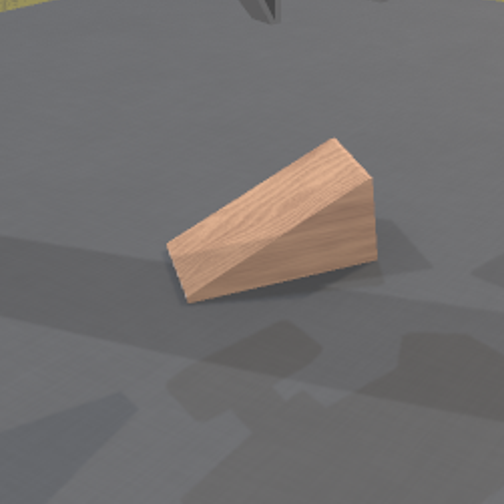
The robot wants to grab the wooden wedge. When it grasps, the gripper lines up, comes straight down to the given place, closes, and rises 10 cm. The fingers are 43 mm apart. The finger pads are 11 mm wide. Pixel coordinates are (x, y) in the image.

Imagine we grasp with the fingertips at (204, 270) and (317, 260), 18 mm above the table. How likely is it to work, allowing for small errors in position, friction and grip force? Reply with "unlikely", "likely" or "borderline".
unlikely
